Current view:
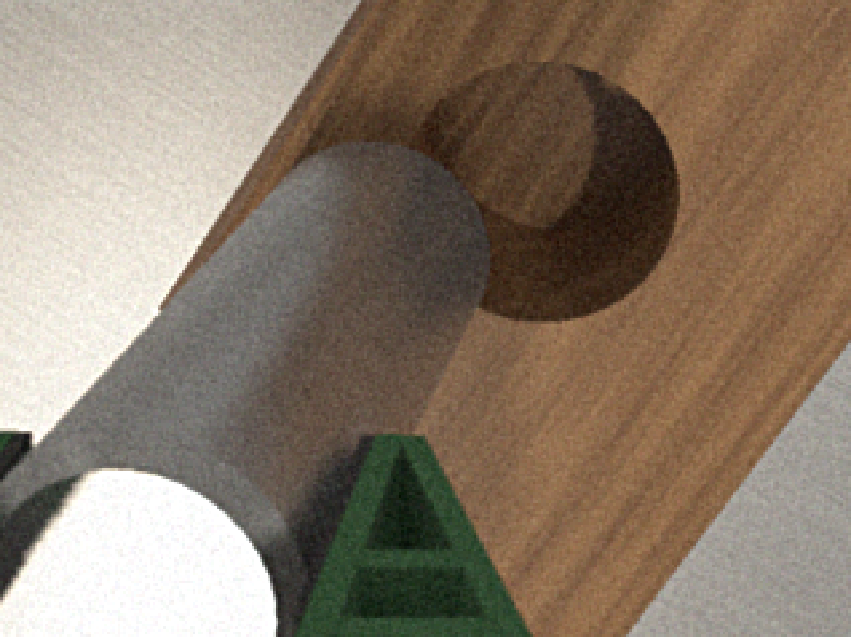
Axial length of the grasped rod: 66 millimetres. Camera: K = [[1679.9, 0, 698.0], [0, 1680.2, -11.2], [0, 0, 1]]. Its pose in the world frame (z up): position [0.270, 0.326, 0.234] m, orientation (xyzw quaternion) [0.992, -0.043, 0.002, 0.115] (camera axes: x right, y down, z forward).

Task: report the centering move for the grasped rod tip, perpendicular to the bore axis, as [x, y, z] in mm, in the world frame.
[17.8, 3.7, 0.0]
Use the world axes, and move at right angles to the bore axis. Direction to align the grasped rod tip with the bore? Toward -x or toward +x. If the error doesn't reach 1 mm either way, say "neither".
+x
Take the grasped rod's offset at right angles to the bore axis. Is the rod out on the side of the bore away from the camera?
Yes
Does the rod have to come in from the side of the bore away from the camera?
Yes
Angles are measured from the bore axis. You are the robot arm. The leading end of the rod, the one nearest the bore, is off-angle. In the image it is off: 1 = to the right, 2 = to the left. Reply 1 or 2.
1
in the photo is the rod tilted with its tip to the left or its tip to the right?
right
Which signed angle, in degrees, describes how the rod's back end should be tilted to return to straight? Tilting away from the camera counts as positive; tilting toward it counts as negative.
-2°
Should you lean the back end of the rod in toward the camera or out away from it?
toward
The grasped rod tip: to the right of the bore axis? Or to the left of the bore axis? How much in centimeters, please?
Left, 1.5 cm
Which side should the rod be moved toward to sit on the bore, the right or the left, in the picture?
right
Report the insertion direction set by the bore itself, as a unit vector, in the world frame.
[0.00, 0.00, -1.00]
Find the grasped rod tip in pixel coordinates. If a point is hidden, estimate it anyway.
(381, 243)
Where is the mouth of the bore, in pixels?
(540, 194)
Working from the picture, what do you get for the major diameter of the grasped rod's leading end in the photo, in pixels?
192 px
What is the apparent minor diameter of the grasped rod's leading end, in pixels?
174 px
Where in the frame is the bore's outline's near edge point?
(585, 68)
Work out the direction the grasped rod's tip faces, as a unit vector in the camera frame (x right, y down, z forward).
[0.08, -0.24, 0.97]
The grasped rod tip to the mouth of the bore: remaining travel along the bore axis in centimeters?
0.1 cm
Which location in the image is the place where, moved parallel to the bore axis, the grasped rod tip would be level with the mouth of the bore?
(382, 239)
